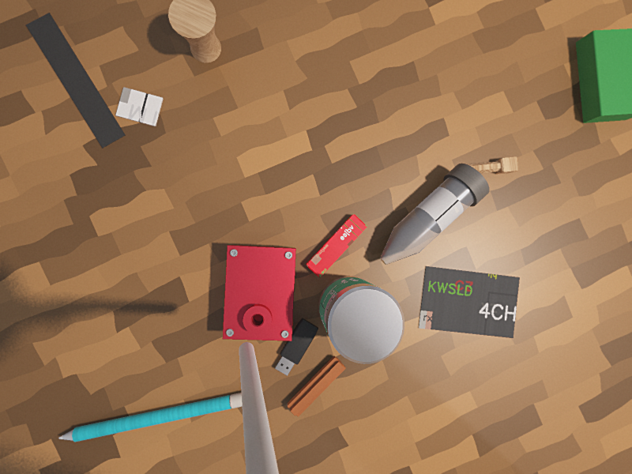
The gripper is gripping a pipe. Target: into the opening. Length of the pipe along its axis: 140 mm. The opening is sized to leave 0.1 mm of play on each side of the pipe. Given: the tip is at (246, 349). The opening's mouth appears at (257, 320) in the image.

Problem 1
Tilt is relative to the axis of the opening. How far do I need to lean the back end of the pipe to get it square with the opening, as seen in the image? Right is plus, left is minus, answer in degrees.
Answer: -8°
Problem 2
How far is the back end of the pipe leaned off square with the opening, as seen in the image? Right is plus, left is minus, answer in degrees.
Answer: 8°
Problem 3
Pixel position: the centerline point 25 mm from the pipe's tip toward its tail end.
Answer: (248, 364)
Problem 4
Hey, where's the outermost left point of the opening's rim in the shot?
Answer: (251, 320)
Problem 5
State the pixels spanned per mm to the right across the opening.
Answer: 1.4
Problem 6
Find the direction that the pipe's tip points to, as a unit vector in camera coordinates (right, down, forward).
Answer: [-0.22, 0.01, 0.98]
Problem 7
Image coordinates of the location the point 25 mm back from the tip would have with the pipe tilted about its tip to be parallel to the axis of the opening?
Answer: (240, 364)
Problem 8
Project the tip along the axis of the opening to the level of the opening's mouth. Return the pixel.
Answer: (256, 321)
